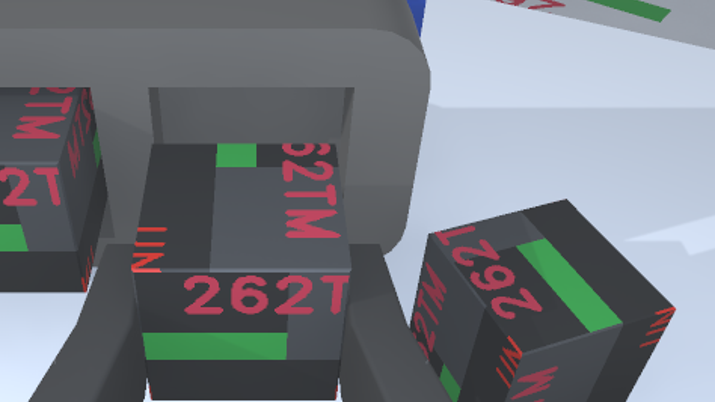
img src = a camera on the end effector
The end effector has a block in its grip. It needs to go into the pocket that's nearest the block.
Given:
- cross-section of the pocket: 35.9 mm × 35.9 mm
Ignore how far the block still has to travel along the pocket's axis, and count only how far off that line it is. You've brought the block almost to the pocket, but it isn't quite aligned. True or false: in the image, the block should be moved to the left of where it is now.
False
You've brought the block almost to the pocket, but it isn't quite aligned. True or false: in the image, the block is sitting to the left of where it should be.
True
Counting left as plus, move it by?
-1 mm
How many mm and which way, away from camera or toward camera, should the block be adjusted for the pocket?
2 mm toward the camera.
